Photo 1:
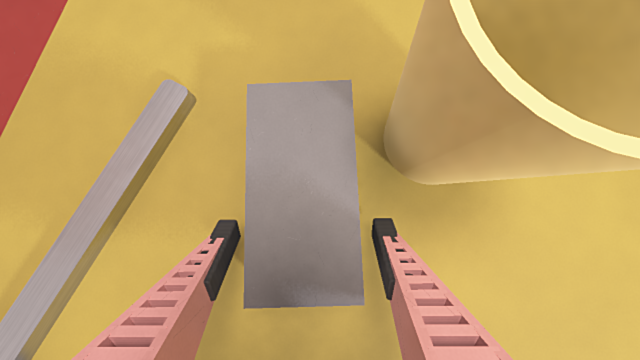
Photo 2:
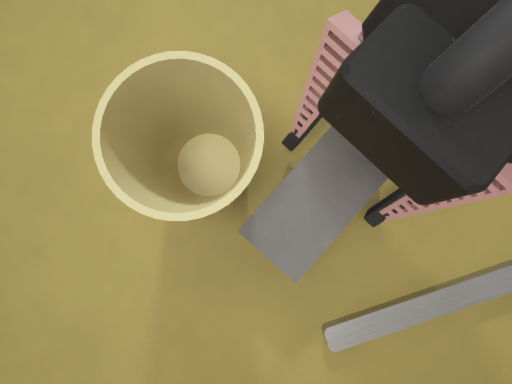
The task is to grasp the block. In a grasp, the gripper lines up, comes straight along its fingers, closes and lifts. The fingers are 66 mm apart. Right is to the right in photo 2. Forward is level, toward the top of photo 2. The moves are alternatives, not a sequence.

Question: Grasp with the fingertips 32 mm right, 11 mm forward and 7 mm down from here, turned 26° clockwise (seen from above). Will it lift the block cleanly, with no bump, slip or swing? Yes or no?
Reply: No

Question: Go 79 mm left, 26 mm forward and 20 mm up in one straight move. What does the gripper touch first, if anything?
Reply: The block

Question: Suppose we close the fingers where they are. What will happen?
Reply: It's held firmly, and lifts cleanly.

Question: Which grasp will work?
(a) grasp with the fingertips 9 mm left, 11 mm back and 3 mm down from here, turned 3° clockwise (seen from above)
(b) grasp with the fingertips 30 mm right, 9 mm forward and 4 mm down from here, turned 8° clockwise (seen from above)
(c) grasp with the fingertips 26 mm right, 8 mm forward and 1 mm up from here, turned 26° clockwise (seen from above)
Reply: (a)

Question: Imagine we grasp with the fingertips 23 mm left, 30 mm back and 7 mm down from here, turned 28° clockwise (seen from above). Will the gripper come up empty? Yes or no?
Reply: Yes

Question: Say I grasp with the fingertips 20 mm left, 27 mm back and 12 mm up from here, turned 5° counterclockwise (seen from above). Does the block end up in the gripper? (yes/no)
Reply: yes

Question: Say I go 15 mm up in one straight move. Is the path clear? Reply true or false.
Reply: true
